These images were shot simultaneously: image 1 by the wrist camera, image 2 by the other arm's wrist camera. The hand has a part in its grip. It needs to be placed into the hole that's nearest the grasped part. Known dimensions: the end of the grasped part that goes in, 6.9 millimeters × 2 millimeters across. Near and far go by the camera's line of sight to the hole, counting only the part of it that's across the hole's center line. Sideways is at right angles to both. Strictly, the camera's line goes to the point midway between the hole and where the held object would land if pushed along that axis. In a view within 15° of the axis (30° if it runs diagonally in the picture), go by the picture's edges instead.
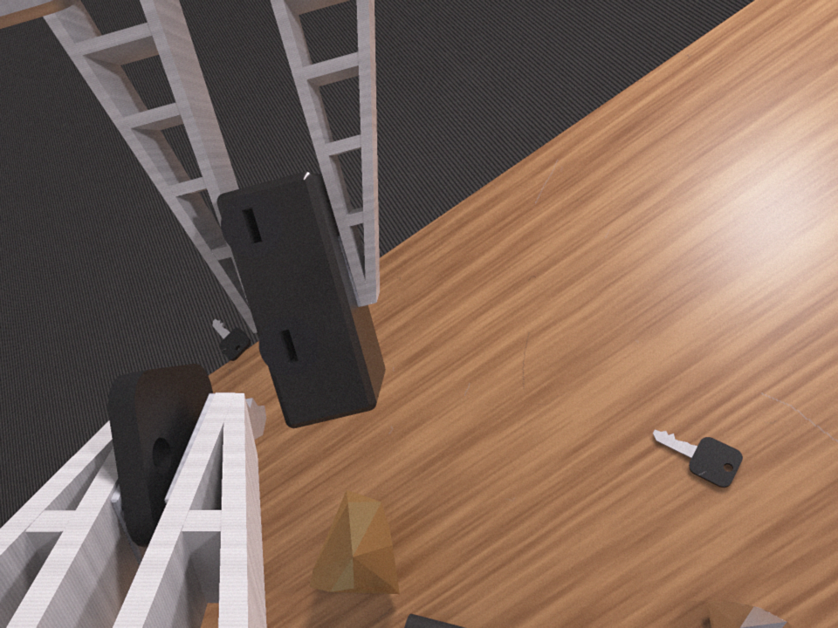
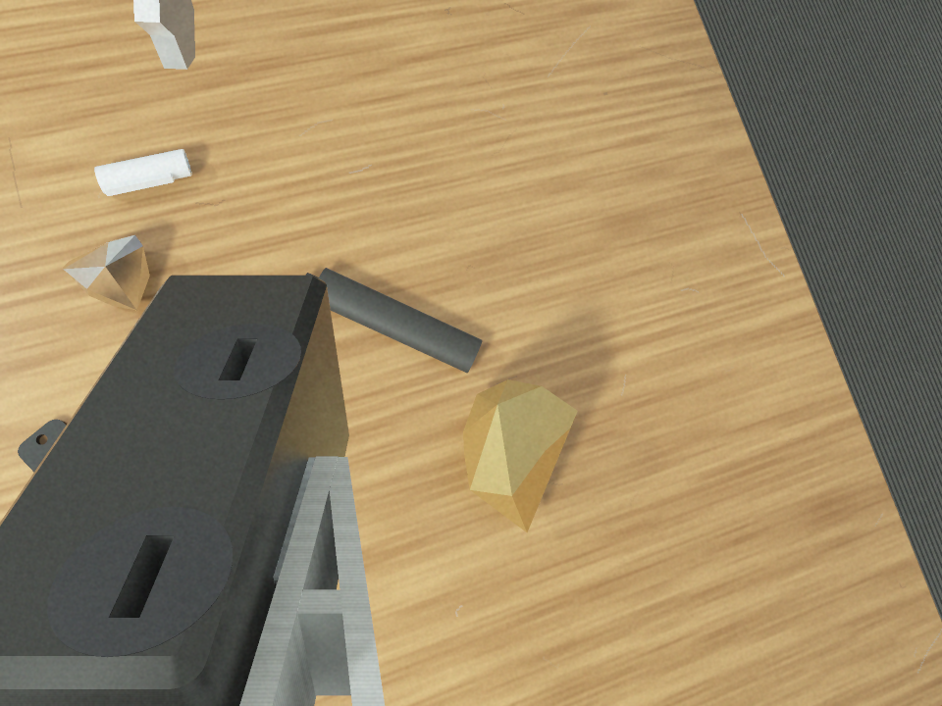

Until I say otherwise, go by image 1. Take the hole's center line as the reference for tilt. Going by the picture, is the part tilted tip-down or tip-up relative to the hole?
tip-down
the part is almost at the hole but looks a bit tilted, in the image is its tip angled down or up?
its tip is angled down.
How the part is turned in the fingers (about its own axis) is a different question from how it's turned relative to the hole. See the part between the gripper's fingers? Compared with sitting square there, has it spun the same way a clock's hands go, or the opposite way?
It has spun the opposite way to a clock's hands, by 10°.
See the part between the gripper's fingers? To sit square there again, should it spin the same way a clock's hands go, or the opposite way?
It should spin the same way as a clock's hands, by 10°.
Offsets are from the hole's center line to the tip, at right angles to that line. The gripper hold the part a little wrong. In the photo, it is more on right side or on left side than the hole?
Right side
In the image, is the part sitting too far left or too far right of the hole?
Right
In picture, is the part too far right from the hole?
Yes
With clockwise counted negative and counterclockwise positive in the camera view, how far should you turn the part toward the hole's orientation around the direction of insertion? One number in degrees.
+4°
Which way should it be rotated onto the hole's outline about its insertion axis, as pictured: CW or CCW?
CCW
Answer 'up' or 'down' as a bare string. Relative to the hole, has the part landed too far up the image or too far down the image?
down
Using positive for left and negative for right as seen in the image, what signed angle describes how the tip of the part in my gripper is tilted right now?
-4°
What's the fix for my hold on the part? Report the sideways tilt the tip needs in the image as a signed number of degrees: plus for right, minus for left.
-4°
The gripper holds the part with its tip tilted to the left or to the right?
The tip is tilted to the right.
